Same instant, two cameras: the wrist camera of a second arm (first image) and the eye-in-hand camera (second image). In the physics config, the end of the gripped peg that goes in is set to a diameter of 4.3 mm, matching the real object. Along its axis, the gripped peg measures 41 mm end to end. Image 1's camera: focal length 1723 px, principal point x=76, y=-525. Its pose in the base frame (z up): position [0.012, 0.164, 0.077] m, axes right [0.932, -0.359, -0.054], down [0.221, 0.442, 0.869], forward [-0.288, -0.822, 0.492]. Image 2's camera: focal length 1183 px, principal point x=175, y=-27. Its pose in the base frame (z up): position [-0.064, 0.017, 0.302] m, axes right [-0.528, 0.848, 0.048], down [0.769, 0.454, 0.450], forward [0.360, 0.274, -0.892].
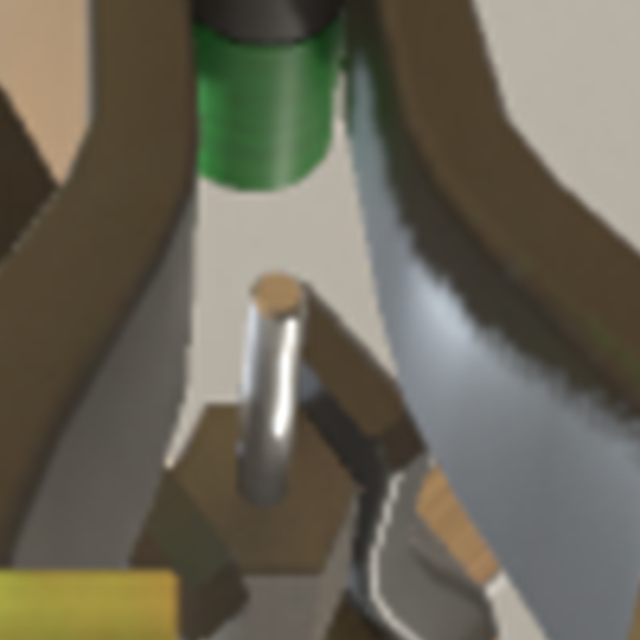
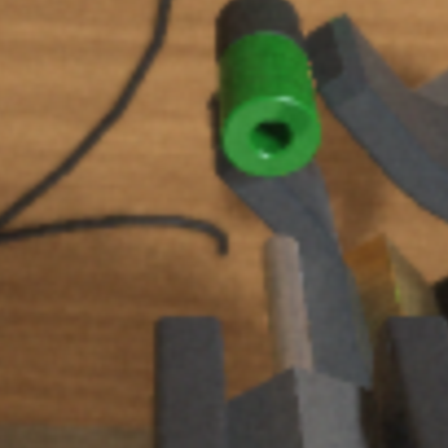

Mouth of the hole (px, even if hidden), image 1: x=248, y=125
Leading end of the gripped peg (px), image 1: x=279, y=291
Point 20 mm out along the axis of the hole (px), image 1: x=236, y=295
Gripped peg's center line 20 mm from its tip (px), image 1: x=265, y=445
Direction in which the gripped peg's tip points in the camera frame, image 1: [0.00, -0.87, -0.49]
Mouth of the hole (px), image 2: x=271, y=139
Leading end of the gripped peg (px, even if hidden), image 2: x=279, y=245
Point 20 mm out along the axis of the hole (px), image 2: x=284, y=249
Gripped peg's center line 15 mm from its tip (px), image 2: x=290, y=344
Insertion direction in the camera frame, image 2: [0.00, -0.48, 0.88]
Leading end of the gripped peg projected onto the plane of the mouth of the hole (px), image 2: x=270, y=168
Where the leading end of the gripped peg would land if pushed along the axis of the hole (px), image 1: x=290, y=167
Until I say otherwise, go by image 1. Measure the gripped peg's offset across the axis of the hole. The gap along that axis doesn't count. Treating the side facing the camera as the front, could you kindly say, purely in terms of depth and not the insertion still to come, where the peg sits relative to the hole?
In front of it
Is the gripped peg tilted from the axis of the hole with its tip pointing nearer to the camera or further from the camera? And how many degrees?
0°
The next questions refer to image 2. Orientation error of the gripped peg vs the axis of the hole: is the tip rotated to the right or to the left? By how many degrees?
0°
